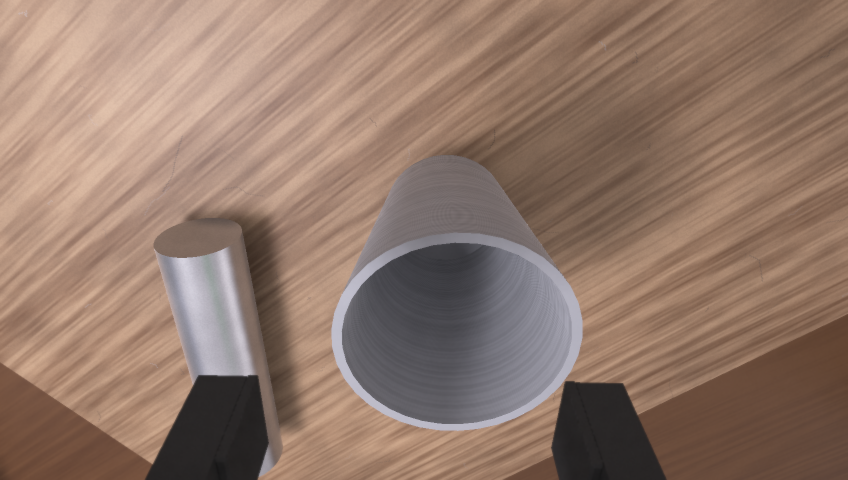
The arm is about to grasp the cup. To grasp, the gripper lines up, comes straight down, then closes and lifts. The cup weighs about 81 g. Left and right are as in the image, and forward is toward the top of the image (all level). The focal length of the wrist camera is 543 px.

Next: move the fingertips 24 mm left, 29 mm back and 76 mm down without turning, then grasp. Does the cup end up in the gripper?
Yes
